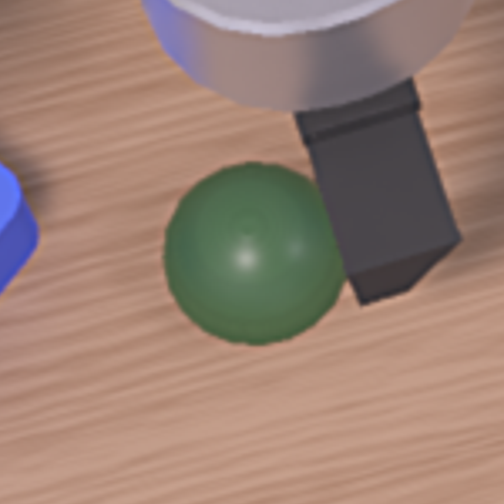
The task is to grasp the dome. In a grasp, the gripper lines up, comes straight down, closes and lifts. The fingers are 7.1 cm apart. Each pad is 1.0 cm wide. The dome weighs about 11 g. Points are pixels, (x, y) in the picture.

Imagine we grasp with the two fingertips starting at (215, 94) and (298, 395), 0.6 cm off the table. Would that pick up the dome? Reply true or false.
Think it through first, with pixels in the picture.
Way in: clear.
The fingers overlap it by 1.5 cm from their tips.
Width at the pads: 3.8 cm
Once gripped, the pads press on it about 20° from head-on.
Weight: about 11 g
Center of mass: (253, 244), 0.1 cm horizontally from the middle of where it's gripped
The pads can hold that.
Answer: true
